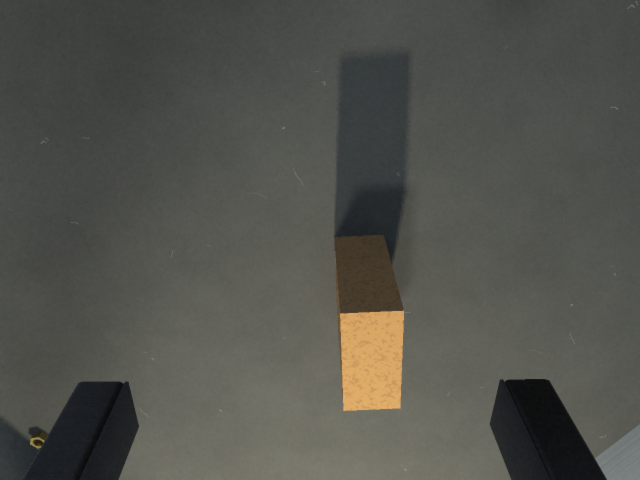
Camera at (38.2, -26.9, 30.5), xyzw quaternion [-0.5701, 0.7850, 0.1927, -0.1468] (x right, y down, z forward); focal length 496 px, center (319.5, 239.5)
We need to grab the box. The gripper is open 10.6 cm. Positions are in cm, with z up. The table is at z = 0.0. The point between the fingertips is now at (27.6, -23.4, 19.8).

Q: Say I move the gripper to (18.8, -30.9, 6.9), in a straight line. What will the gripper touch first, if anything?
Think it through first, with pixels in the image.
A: Path of the gripper's tip: (315, 403) to (482, 310)
Height above the table: 19.8 cm to 6.9 cm
After 14.8 cm, a finger hits the box at (343, 328).
Answer: The box

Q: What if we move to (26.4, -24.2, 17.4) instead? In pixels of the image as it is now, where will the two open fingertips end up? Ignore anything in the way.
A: (194, 367) and (499, 366)

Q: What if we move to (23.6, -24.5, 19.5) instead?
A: (223, 472) and (540, 470)

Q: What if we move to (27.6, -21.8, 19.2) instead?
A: (92, 400) and (434, 398)
